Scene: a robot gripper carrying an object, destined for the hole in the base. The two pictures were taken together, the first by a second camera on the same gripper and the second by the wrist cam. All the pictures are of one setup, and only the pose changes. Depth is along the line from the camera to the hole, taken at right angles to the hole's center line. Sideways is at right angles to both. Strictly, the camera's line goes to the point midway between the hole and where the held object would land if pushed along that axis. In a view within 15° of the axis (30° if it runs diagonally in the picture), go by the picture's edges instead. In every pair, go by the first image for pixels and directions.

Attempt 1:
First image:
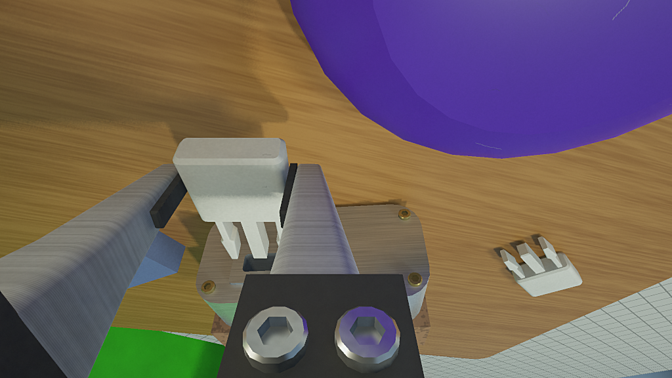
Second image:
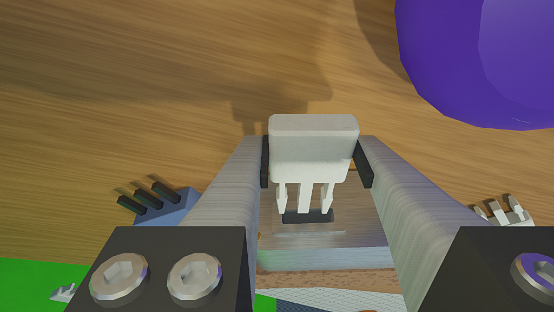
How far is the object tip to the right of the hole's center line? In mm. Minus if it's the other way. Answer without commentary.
-2.2

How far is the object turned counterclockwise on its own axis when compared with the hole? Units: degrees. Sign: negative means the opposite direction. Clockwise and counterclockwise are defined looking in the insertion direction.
0.0

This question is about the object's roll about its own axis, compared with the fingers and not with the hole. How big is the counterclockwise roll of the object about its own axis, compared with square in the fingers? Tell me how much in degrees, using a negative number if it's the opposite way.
0.0

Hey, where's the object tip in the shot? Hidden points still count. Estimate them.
(261, 250)

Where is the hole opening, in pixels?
(274, 261)

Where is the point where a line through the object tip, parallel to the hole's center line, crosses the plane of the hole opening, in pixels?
(268, 264)

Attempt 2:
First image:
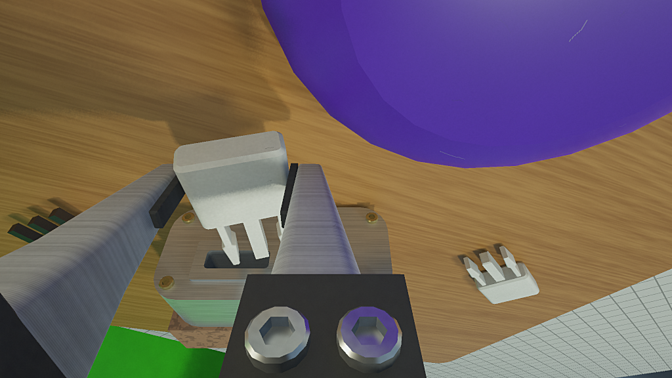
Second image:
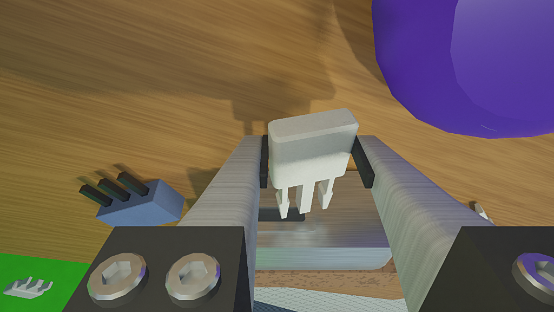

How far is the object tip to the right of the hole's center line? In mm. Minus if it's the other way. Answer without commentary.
8.1

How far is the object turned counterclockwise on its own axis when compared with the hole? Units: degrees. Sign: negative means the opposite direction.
14.2

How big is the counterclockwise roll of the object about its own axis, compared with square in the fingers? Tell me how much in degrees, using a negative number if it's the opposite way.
14.2

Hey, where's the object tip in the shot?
(261, 250)

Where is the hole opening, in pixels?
(237, 259)

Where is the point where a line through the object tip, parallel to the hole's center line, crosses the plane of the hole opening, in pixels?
(264, 260)
